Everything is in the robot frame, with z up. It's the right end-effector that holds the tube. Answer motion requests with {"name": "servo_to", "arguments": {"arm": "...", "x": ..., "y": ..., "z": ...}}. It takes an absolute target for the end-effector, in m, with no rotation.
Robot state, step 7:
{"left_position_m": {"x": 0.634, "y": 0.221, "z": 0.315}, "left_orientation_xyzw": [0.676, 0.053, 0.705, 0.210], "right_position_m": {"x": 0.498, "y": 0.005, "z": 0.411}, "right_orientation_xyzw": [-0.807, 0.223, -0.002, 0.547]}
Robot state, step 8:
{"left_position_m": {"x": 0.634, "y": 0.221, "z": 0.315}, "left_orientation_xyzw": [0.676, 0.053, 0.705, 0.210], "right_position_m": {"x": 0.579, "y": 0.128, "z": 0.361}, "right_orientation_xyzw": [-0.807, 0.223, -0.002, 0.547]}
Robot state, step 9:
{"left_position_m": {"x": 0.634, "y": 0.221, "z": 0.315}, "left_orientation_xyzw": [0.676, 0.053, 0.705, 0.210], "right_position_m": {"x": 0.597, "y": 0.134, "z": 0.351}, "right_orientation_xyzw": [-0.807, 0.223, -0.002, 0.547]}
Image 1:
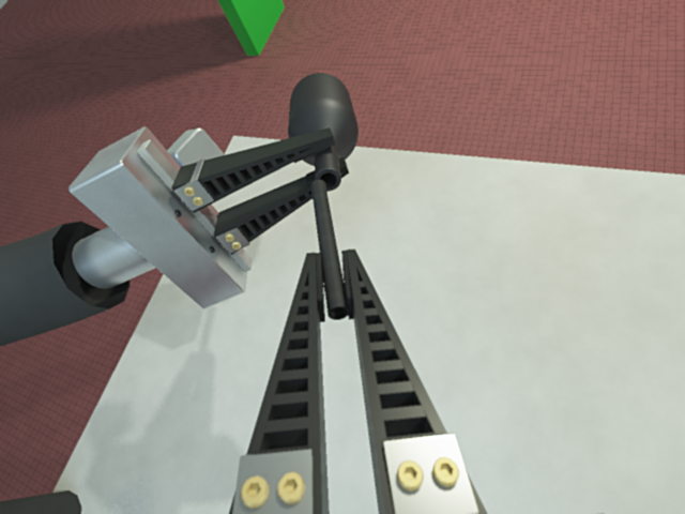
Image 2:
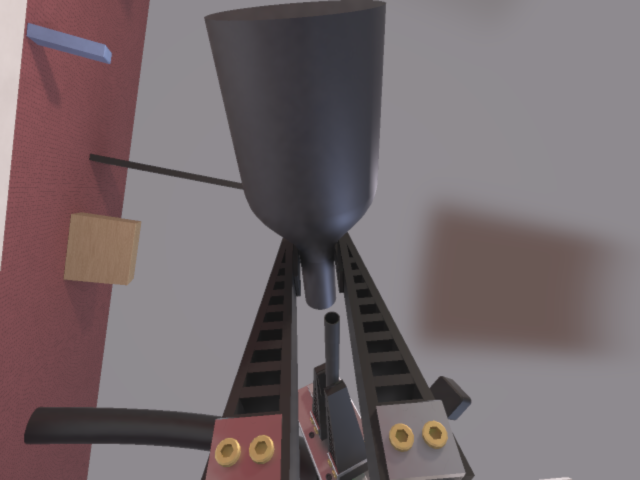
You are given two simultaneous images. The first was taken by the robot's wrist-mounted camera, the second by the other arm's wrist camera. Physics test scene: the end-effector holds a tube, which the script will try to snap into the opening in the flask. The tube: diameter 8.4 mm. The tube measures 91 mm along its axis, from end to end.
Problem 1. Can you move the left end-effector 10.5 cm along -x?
{"name": "servo_to", "arguments": {"arm": "left", "x": 0.529, "y": 0.221, "z": 0.315}}
